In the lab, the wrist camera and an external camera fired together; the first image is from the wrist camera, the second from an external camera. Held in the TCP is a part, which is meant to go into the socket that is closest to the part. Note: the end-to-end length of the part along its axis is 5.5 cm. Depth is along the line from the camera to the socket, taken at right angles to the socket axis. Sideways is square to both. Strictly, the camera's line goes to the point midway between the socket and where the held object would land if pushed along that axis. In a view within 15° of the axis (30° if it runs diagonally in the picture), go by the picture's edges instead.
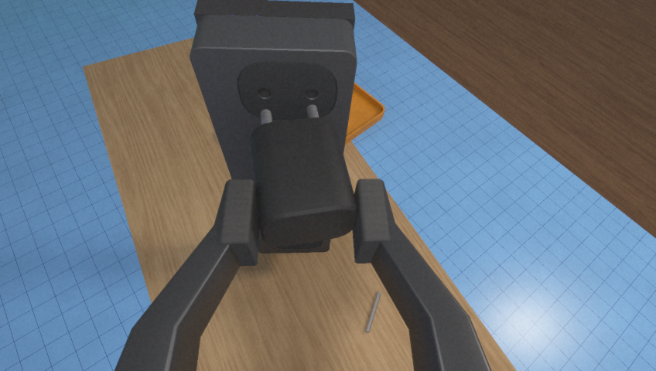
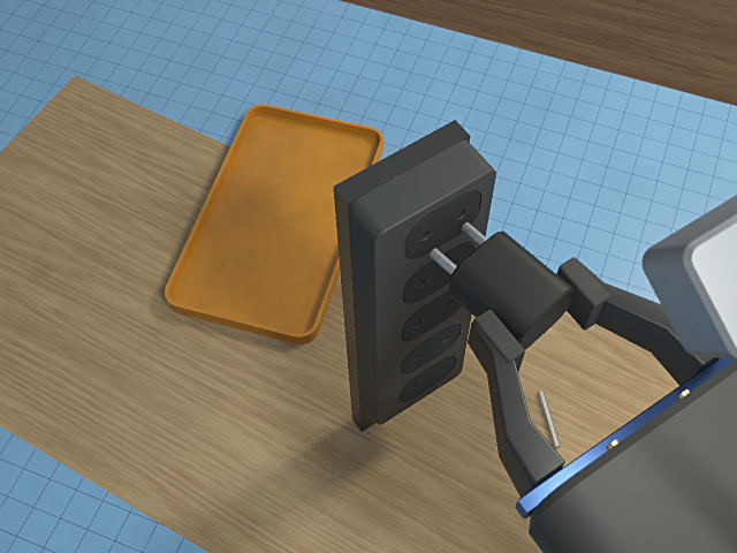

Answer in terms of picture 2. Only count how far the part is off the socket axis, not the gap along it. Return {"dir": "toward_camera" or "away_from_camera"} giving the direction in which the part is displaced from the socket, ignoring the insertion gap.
{"dir": "away_from_camera"}
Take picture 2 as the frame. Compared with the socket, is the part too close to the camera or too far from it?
Too far
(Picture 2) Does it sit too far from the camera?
Yes.
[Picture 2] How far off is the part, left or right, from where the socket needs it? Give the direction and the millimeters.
2 mm left
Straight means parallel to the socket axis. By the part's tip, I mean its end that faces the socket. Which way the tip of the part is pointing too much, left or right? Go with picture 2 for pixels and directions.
It points too much to the left.
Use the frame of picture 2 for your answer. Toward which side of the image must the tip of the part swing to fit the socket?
Right
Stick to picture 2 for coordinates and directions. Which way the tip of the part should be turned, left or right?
It should be turned to the right.
